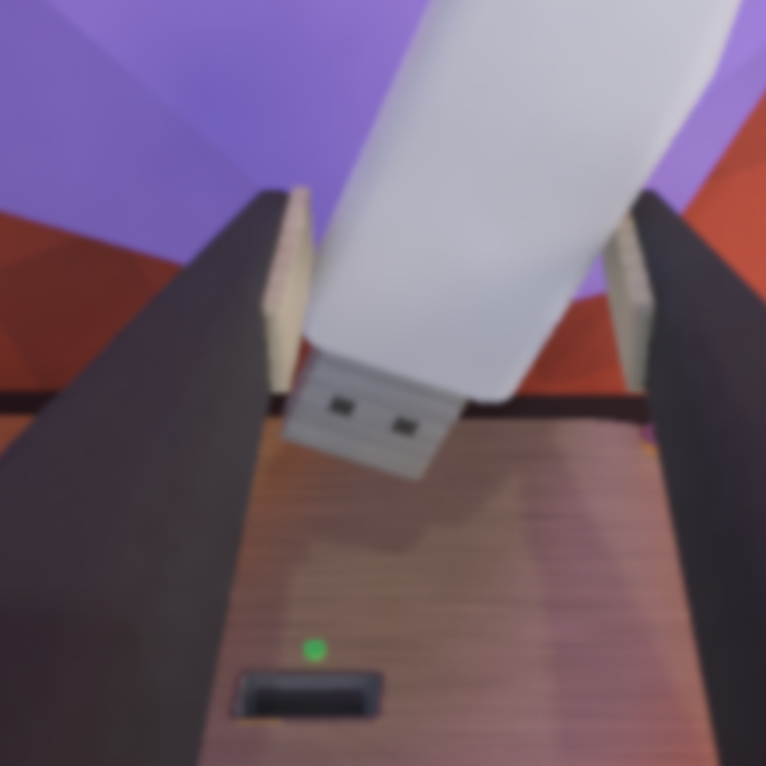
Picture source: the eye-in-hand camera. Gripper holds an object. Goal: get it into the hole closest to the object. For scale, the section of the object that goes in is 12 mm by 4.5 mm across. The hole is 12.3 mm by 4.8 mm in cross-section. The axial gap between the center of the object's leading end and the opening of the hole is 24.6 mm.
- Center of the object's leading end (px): [352, 440]
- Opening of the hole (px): [307, 695]
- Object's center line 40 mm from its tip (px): [561, 51]
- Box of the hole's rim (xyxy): [232, 673, 380, 717]
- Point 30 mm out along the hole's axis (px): [289, 405]
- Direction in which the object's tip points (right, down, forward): [-0.38, 0.74, 0.55]
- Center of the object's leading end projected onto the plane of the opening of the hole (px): [361, 668]
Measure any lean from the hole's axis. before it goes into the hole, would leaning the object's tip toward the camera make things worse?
no
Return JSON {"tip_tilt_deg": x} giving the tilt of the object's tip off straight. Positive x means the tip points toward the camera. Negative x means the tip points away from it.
{"tip_tilt_deg": -16}
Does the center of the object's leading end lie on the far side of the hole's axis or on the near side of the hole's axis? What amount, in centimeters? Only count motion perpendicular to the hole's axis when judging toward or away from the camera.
Far side, 0.25 cm
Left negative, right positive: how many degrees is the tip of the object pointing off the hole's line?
-21°
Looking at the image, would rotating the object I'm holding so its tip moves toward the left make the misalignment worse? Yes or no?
Yes
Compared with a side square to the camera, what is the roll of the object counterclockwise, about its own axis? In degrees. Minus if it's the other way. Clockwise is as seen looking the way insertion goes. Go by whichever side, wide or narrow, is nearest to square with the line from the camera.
15
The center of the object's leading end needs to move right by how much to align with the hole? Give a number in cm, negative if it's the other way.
-0.48
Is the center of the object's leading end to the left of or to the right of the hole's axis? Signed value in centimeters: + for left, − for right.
-0.48
